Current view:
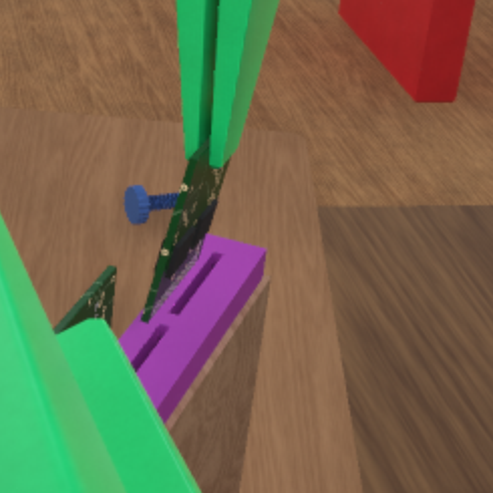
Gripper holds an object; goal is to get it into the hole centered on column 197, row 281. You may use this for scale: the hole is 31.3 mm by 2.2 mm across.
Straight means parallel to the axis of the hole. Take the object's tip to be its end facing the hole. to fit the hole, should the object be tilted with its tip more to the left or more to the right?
right

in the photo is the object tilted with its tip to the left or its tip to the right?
left

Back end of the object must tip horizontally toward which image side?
Left

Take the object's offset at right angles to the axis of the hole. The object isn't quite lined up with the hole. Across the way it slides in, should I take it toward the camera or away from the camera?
away

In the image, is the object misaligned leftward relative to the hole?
Yes

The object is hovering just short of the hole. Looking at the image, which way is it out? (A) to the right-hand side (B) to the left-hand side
B

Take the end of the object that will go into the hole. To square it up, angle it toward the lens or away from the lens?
Toward the lens

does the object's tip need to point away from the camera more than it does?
no
